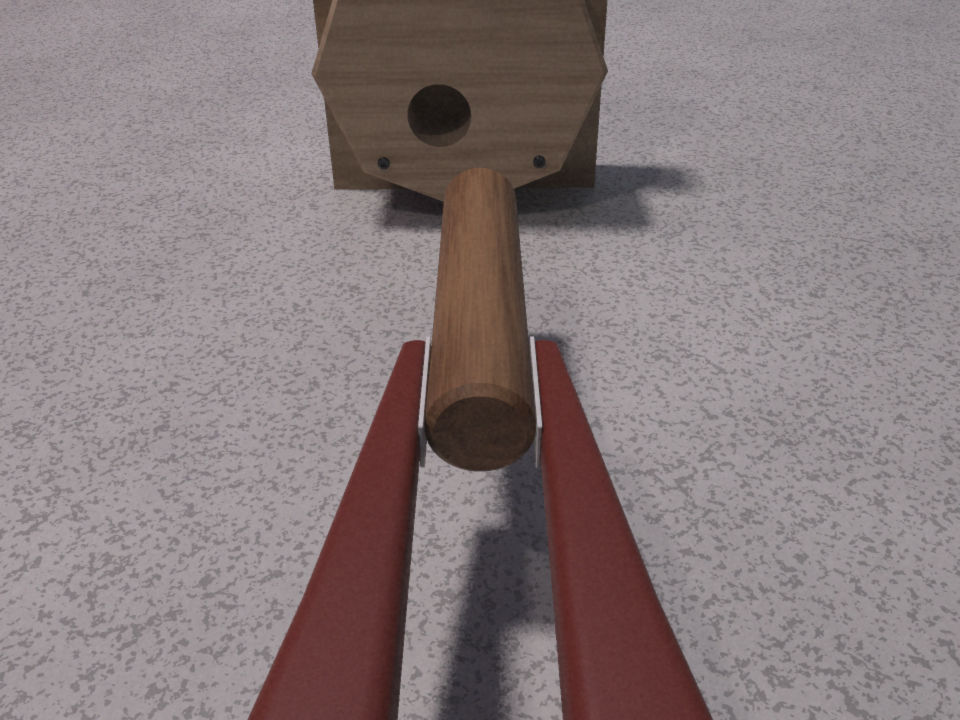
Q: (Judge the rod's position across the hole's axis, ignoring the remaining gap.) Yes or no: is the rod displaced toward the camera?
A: Yes

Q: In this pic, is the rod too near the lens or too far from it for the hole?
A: Too near

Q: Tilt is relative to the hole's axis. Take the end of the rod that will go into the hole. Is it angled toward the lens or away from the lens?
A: Away from the lens

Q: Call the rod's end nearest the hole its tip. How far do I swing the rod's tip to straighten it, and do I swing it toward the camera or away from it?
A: 2°, toward the camera

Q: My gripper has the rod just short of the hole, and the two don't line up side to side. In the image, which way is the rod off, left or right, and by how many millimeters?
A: Right, 13 mm

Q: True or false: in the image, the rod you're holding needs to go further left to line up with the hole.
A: True

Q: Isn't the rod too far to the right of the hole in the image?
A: Yes
